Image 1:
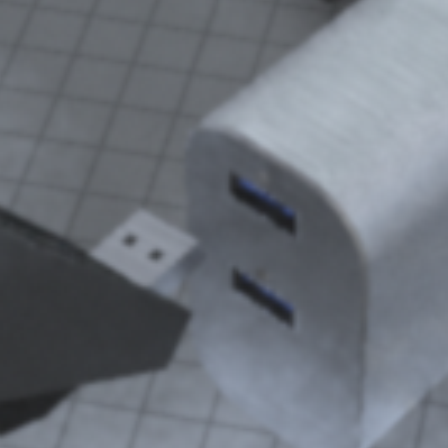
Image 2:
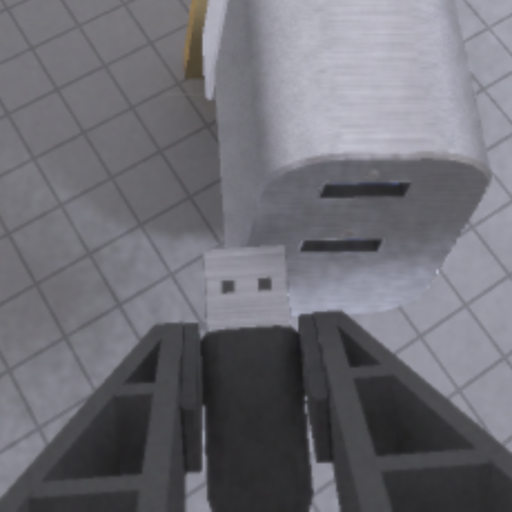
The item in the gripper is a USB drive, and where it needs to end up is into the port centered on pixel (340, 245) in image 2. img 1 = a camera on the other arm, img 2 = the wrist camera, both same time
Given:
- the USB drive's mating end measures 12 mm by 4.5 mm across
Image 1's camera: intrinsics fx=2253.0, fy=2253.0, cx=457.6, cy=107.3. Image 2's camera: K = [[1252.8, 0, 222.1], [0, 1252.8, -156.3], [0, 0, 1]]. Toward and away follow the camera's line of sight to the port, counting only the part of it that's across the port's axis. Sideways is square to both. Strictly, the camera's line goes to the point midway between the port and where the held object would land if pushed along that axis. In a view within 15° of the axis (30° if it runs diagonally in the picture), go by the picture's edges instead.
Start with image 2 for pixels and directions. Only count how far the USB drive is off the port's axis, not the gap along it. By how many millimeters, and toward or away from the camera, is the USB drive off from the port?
6.5 mm toward the camera.

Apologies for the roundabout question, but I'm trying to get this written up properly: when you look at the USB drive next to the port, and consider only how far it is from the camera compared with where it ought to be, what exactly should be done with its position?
Move it farther from the camera

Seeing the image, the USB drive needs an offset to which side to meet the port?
The right

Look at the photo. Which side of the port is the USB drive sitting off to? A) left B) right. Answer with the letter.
A

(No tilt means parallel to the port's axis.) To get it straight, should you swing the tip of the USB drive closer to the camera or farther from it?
farther
